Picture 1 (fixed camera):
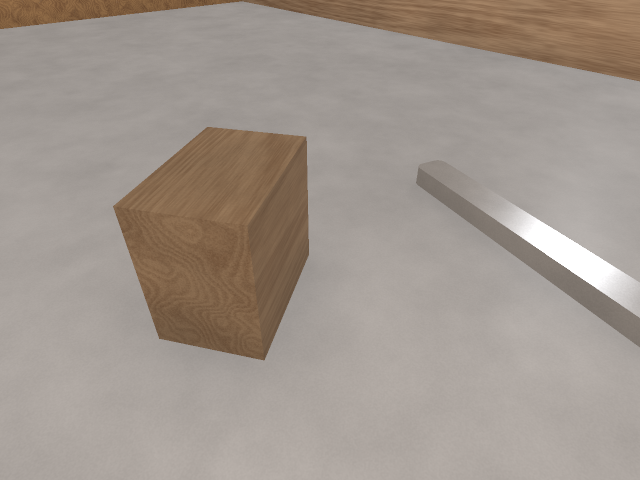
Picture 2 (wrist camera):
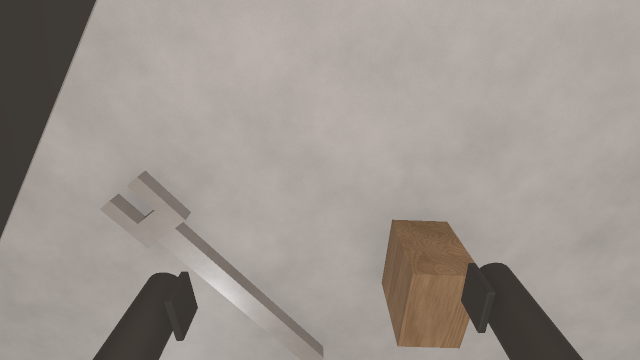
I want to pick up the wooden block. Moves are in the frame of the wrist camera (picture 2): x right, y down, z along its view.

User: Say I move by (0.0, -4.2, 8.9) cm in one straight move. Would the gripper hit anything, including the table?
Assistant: No

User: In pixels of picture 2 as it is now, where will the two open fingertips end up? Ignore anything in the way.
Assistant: (250, 174) and (398, 169)

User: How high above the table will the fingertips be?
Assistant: 4.2 cm

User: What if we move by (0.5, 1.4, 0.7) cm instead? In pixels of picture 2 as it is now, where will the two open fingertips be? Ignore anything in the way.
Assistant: (215, 320) and (470, 313)

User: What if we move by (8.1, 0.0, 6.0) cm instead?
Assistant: (388, 250) and (564, 245)

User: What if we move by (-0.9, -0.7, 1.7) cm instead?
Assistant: (189, 258) and (422, 251)

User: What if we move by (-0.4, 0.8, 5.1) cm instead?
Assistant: (226, 270) and (410, 264)
